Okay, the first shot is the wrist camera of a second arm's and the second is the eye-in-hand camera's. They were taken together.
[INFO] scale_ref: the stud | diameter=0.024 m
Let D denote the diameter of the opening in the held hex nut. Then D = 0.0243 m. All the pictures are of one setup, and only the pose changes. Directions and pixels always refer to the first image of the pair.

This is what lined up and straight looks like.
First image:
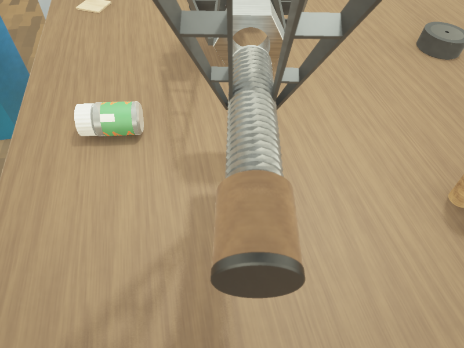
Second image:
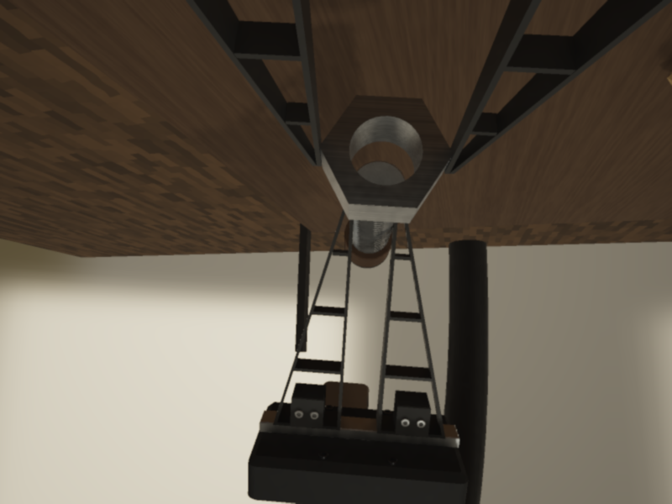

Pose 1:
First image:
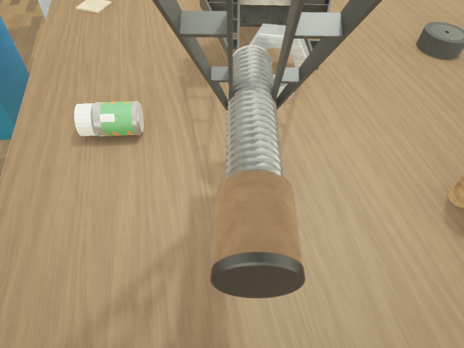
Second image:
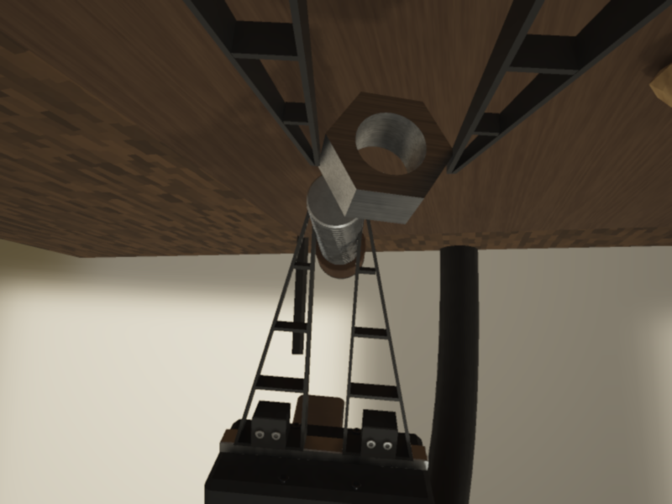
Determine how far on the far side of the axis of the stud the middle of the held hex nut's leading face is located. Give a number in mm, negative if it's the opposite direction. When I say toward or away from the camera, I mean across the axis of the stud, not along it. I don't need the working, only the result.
10.1
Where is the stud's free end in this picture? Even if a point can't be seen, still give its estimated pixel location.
(250, 63)

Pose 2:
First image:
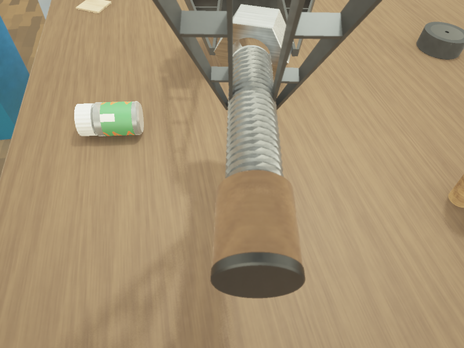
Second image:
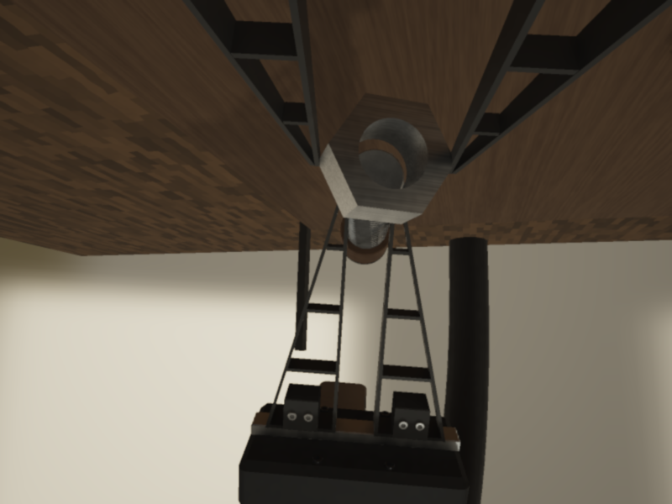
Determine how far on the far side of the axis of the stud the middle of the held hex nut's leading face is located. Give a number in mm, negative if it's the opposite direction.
0.1
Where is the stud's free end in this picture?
(250, 63)

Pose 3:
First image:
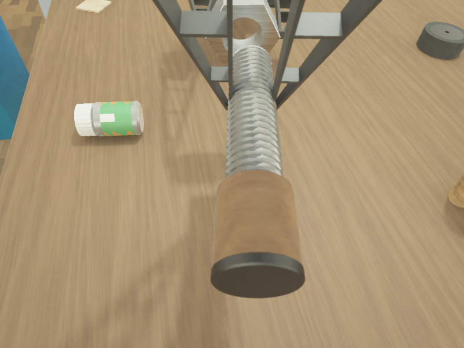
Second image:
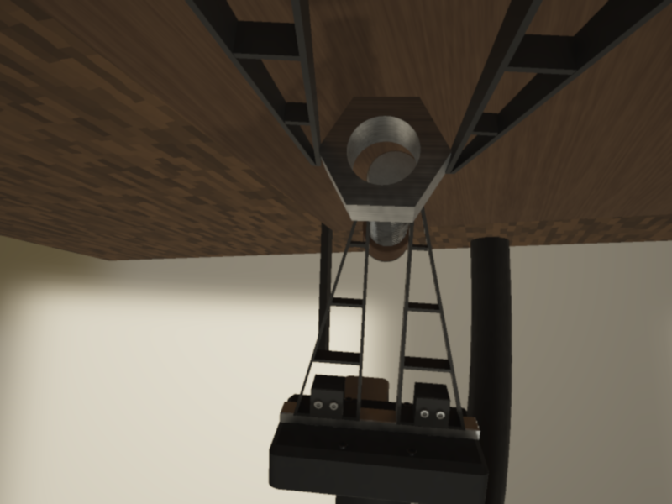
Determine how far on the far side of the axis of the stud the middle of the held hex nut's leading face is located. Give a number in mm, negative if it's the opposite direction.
-5.4
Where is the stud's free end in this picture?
(250, 63)

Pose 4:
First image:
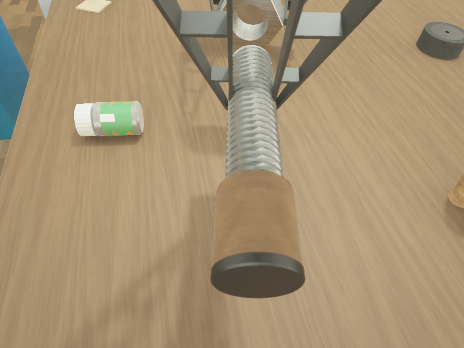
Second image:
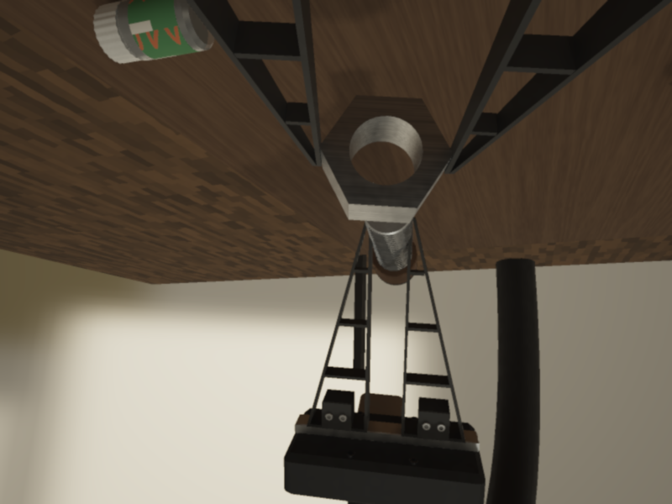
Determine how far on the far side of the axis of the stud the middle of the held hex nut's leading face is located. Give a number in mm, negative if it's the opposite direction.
-0.1
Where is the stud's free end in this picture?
(250, 63)
